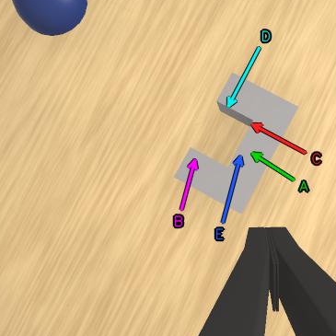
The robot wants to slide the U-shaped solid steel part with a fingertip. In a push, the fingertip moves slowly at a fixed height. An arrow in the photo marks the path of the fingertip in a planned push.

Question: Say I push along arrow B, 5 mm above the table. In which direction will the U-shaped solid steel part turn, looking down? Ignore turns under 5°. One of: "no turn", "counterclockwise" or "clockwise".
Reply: clockwise
